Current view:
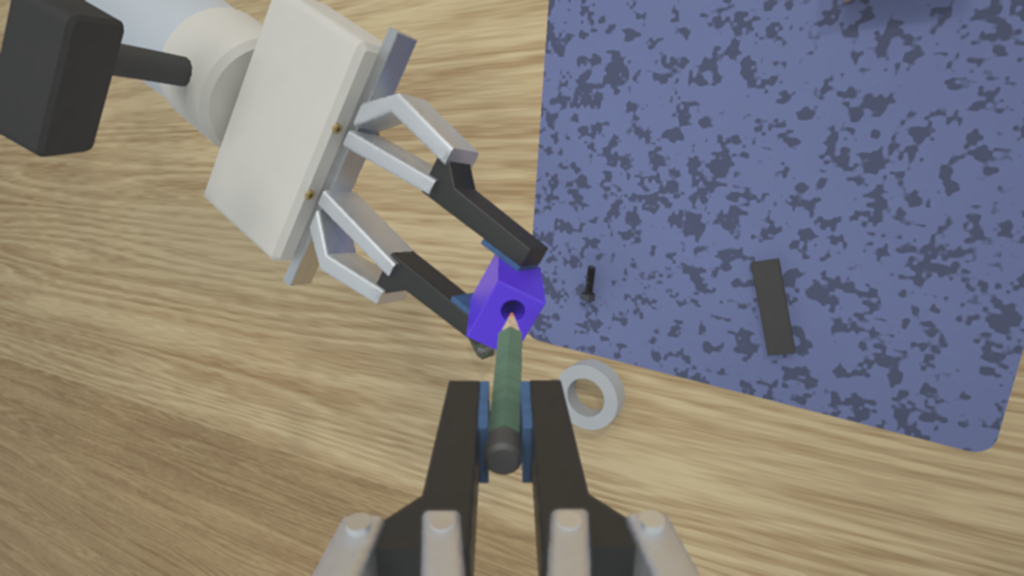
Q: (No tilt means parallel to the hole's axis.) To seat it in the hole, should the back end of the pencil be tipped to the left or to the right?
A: right
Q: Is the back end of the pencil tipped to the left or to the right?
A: left
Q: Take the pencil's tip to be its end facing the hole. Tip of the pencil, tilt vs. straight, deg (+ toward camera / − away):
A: -3°
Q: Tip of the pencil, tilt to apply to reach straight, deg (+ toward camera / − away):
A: 3°
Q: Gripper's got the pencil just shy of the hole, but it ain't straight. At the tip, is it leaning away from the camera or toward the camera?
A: Away
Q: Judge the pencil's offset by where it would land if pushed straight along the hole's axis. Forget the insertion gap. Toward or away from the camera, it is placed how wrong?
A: Too much toward the camera
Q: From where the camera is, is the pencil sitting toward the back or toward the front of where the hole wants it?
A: front
